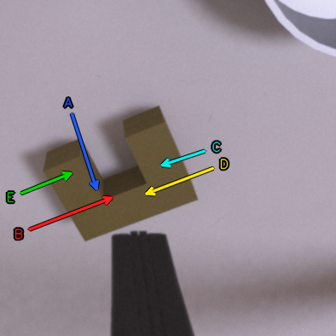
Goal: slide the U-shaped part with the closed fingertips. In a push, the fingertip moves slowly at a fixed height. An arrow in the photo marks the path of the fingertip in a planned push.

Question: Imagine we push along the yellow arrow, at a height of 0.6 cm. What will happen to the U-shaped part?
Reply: It slides, and turns clockwise by about 25° (seen from above).
